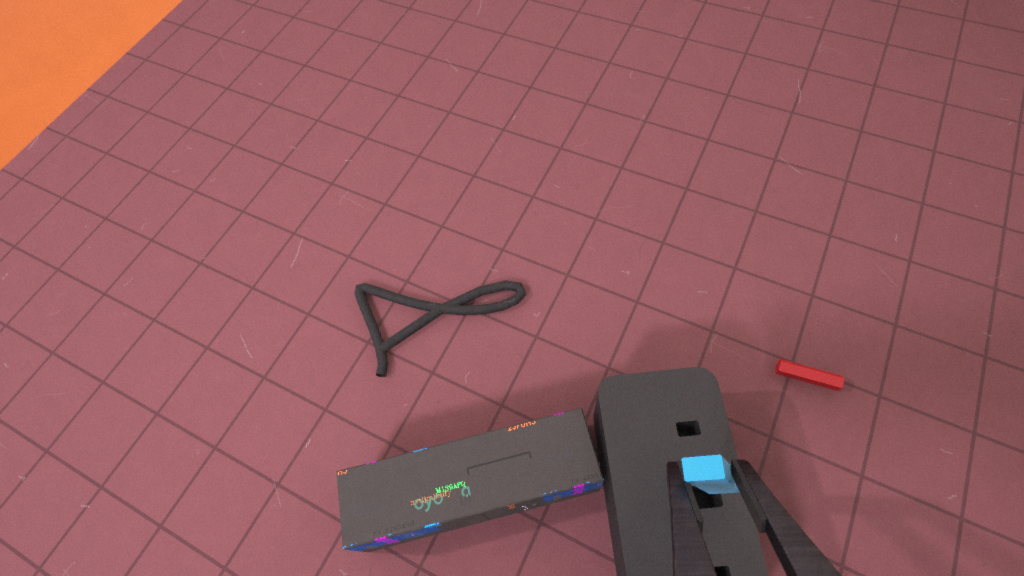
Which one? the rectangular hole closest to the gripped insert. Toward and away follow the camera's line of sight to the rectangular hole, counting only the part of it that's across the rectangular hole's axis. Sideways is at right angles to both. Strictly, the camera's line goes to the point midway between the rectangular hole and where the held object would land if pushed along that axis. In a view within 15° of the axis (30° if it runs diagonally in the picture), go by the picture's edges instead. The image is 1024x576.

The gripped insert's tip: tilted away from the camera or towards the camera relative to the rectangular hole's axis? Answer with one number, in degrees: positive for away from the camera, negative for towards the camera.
+20
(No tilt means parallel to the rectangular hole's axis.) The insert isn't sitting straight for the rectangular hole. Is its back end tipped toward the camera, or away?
Toward
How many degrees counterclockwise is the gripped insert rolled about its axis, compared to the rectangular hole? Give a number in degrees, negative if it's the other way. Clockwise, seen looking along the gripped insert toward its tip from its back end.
-4
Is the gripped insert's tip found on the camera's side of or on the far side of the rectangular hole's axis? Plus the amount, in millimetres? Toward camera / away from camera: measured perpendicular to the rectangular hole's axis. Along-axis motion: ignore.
Far side, 4.4 mm
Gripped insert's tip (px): (723, 483)
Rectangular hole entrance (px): (703, 496)
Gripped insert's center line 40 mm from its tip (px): (705, 469)
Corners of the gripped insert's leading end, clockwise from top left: (705, 474), (738, 472), (742, 492), (708, 494)
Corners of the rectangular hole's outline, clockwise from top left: (684, 486), (718, 483), (723, 506), (688, 510)
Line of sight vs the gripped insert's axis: 9°
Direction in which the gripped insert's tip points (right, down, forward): [0.44, 0.38, 0.81]
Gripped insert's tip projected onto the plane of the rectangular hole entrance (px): (712, 489)
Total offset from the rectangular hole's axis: 4.4 mm
